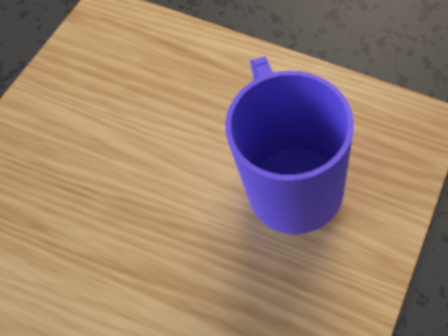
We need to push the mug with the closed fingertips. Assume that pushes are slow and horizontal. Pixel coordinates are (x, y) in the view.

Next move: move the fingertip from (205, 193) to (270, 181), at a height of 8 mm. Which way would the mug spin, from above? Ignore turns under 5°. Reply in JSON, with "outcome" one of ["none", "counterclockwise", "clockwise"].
{"outcome": "none"}
